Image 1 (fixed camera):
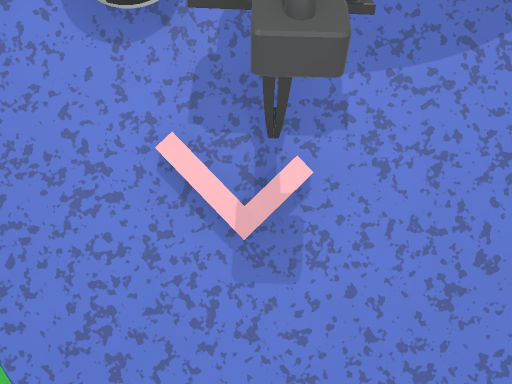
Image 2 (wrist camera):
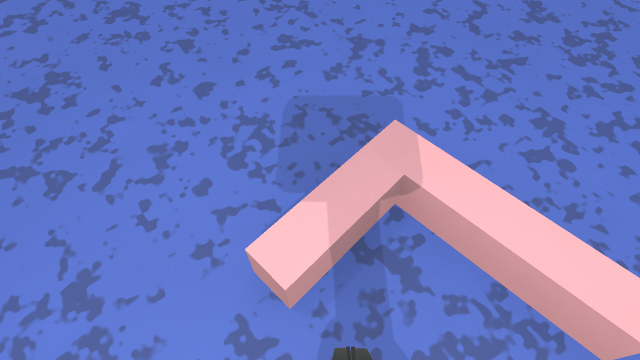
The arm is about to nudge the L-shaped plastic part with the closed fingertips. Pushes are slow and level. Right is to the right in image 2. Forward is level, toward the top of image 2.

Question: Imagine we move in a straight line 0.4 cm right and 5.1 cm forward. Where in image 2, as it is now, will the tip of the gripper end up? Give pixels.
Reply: (356, 175)

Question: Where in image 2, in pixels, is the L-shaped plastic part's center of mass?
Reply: (430, 225)

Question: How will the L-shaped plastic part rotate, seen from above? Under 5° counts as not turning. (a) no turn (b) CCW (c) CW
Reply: c

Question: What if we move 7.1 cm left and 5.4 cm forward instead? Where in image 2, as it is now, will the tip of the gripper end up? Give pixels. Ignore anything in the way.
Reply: (118, 168)
